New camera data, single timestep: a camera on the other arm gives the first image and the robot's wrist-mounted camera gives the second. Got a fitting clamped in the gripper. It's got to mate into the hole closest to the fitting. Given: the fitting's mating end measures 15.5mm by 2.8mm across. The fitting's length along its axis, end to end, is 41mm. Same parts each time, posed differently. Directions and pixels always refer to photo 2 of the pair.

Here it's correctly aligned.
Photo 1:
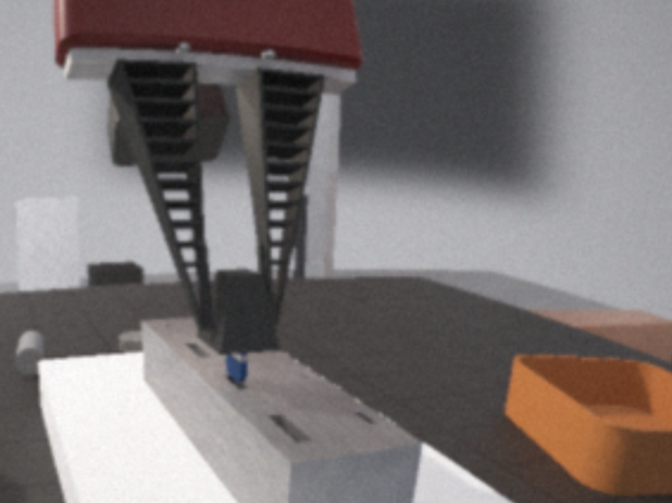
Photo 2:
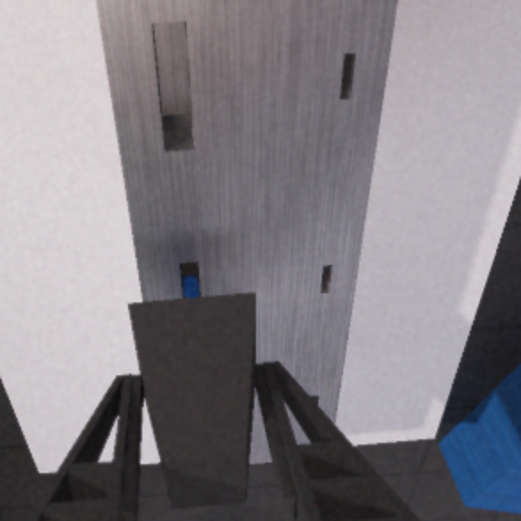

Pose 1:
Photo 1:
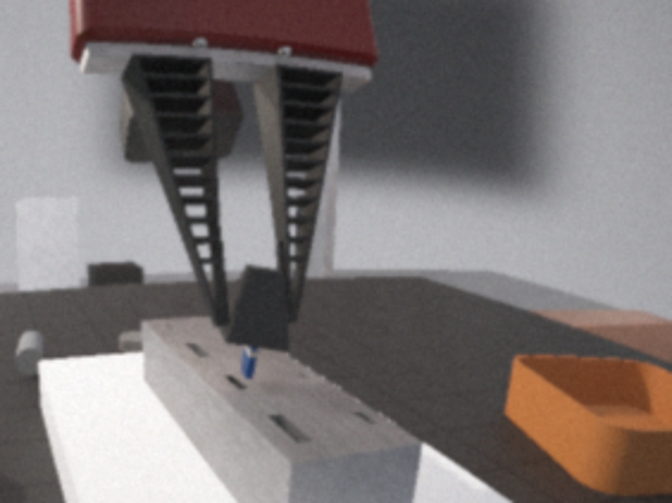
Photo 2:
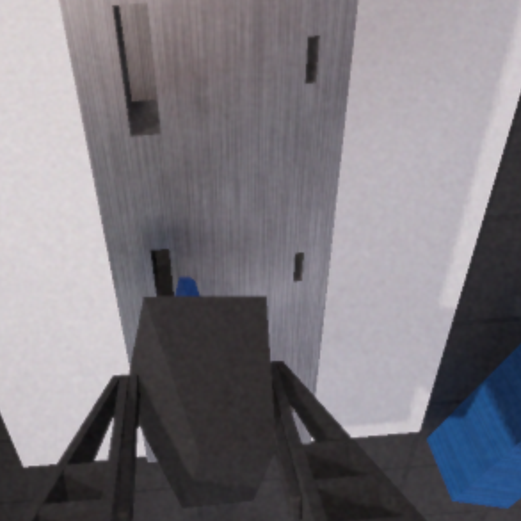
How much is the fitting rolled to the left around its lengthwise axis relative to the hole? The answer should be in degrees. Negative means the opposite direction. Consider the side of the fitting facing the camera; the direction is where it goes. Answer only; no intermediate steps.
-15

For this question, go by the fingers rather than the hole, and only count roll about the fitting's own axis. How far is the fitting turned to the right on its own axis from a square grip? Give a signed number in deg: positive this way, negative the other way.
15

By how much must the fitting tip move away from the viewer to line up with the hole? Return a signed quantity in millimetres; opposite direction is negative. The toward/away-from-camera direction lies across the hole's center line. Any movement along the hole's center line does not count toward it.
-3

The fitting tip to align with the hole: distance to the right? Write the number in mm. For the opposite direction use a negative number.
-3
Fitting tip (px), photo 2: (179, 299)
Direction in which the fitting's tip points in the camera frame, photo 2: [-0.21, -0.58, 0.79]
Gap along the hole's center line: 4 mm

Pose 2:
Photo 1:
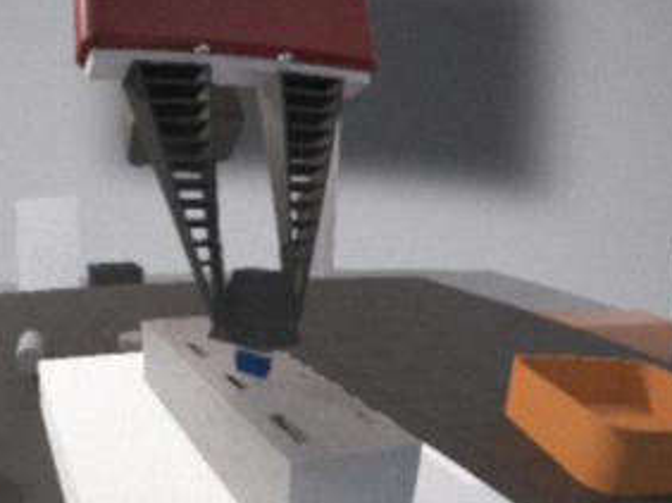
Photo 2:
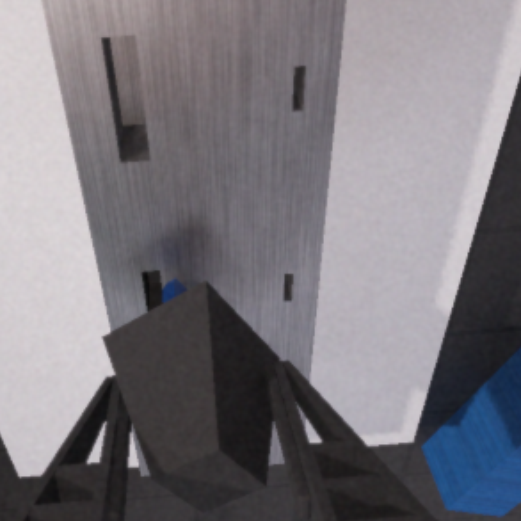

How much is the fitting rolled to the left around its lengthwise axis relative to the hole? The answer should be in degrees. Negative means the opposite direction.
30

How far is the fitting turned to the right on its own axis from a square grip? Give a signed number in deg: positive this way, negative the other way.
-30

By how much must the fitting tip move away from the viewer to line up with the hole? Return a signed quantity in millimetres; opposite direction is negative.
2

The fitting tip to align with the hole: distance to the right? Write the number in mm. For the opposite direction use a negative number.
-7
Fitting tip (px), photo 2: (188, 297)
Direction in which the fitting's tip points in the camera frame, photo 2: [-0.09, -0.60, 0.79]
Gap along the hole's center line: 2 mm

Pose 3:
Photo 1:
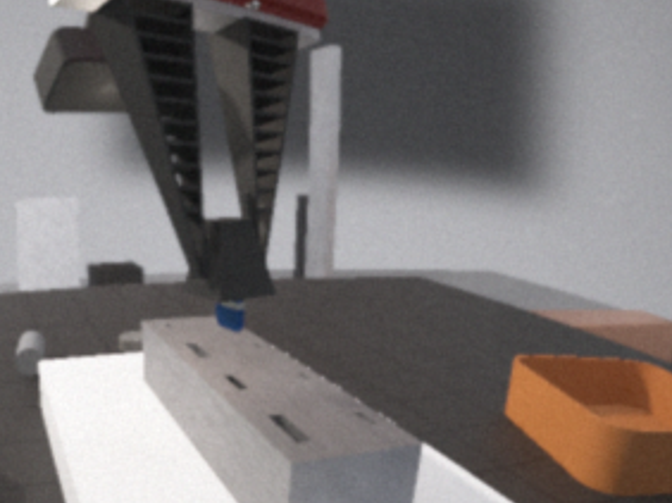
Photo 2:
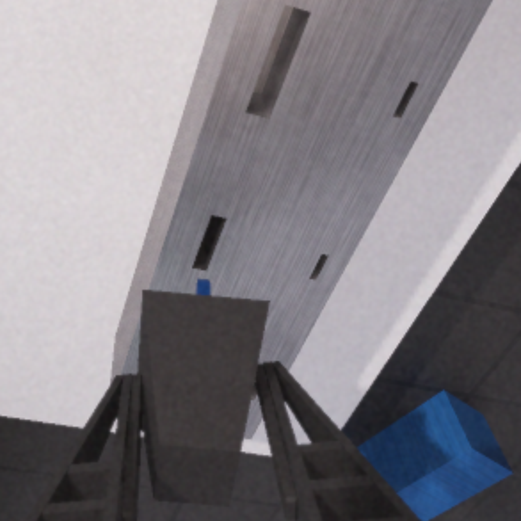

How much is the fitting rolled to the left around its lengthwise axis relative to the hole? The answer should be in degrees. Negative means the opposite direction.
11

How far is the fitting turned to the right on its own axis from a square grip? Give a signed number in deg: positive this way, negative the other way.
9

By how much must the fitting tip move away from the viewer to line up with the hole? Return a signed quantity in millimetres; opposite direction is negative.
1

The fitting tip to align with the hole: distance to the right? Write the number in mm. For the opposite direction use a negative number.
3
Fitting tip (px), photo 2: (200, 301)
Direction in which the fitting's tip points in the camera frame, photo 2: [0.03, -0.54, 0.84]
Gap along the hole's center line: 21 mm

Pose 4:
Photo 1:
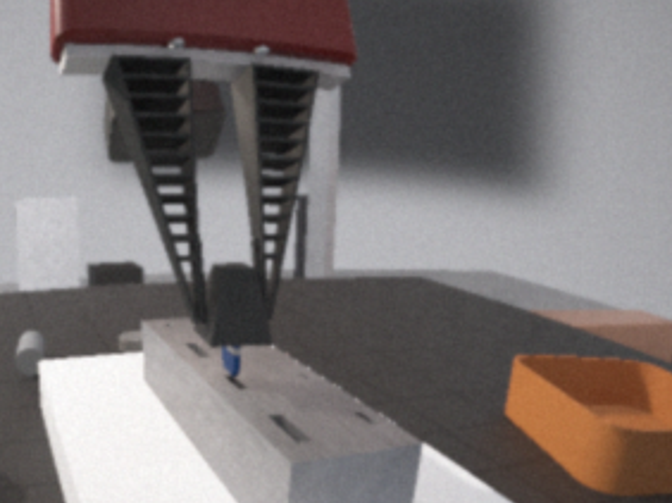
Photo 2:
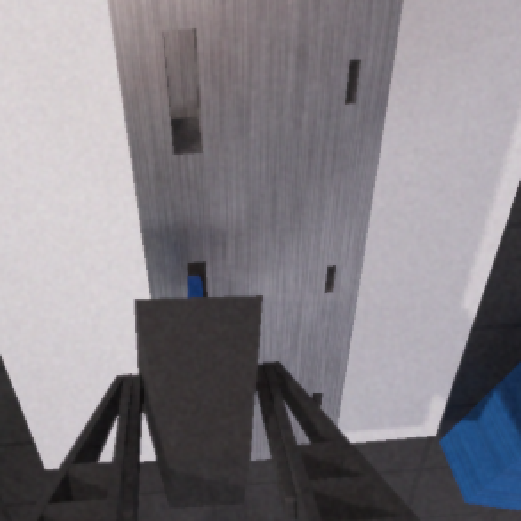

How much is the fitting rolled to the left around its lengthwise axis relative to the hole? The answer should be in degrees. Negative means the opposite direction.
-5

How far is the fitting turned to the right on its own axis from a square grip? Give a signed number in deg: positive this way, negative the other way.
5

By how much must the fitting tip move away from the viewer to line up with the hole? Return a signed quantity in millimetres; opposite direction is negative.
2

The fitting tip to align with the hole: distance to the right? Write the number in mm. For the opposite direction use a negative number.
1
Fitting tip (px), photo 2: (192, 297)
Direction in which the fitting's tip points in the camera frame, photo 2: [-0.06, -0.60, 0.80]
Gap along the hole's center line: 4 mm
